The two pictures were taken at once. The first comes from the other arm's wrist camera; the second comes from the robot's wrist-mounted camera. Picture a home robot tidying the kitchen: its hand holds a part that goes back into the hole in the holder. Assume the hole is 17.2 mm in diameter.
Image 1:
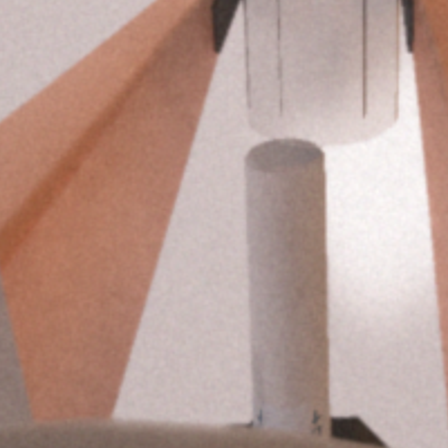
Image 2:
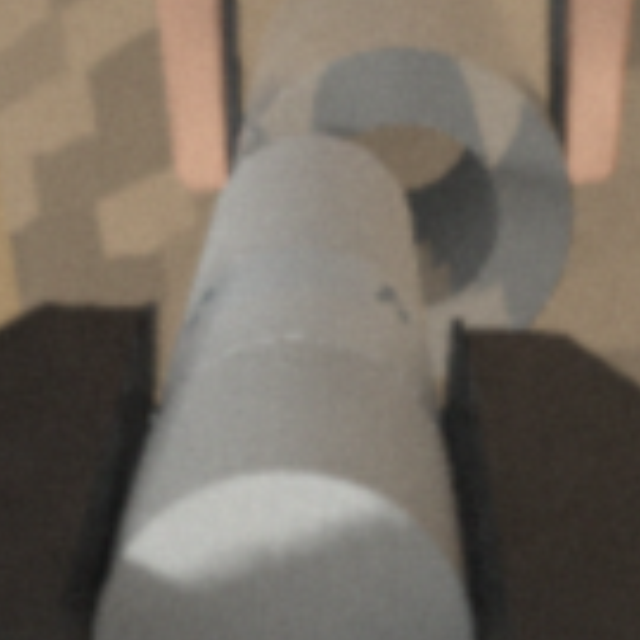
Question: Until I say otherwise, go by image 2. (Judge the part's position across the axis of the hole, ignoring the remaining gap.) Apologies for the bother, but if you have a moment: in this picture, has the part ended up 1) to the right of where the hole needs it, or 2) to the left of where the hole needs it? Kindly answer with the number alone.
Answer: 2

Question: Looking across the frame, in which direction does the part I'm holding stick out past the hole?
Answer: To the left.

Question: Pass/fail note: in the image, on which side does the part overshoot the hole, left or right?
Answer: Left

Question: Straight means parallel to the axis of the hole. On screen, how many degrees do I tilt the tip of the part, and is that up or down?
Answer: 4°, up

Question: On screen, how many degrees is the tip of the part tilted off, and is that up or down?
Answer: 4°, down

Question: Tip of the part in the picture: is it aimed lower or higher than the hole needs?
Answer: lower

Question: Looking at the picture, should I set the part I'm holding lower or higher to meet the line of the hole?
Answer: lower
